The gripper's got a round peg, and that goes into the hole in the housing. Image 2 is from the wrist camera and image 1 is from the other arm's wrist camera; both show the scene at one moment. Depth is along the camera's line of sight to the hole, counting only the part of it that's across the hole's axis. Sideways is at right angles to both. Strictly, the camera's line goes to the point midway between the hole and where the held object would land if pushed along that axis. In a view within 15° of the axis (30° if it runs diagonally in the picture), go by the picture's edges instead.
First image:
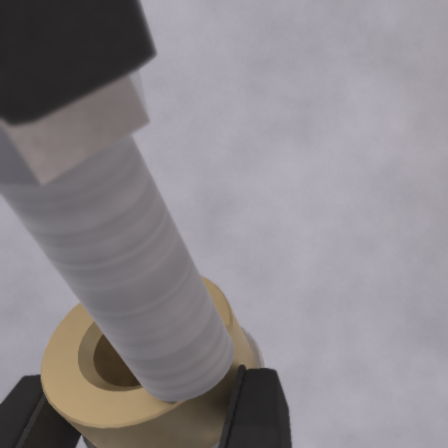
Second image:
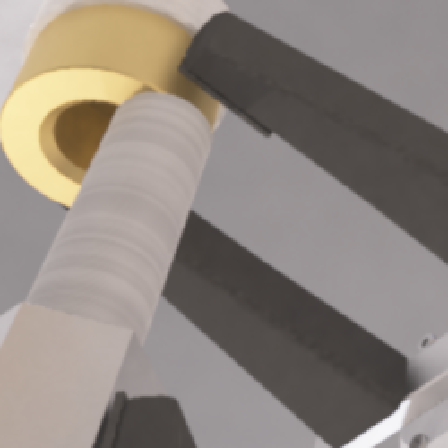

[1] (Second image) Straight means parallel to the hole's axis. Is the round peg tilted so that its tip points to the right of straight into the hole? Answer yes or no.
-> yes
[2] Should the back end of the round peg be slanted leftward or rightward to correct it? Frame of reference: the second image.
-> It should be slanted rightward.
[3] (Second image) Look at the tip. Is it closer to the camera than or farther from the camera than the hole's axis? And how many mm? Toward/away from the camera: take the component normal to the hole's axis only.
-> closer, 7.6 mm
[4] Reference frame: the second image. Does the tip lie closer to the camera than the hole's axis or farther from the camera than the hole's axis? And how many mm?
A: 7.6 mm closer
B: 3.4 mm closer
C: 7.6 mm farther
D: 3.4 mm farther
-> A
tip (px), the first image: x=187, y=360
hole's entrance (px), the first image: x=138, y=339
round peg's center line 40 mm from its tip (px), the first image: x=74, y=173
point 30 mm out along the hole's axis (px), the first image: x=50, y=220
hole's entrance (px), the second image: x=103, y=147
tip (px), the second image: x=163, y=131
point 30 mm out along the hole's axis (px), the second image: x=52, y=288
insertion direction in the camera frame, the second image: [-0.05, -0.67, 0.74]
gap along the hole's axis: 0.6 mm
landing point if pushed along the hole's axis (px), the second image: x=164, y=129
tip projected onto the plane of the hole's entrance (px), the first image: x=188, y=362
